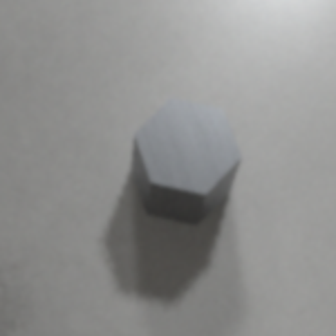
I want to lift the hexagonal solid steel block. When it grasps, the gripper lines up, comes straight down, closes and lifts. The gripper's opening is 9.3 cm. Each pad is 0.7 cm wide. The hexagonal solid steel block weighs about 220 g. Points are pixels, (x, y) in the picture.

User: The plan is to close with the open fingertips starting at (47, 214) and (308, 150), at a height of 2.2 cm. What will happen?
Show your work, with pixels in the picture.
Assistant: Way in: clear.
The fingers overlap it by 1.0 cm from their tips.
Width at the pads: 3.1 cm
Once gripped, the pads press on it head-on.
Weight: about 220 g
Center of mass: (184, 163), 0.9 cm horizontally from the middle of where it's gripped
The pads can hold that.
Answer: It's held firmly, and lifts cleanly.
